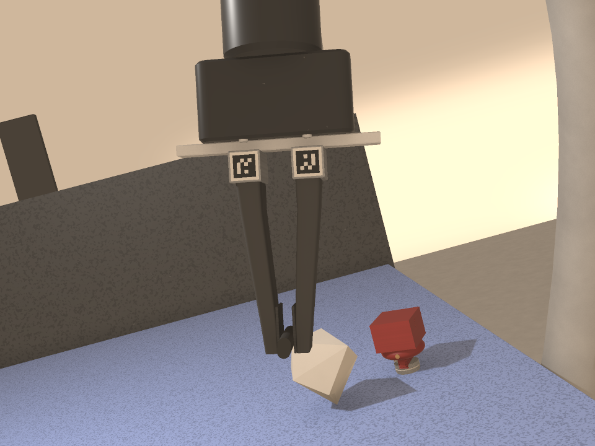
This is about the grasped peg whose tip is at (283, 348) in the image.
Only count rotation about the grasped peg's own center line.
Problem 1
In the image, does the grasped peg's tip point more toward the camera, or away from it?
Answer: toward
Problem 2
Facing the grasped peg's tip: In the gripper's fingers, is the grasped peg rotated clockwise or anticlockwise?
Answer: clockwise
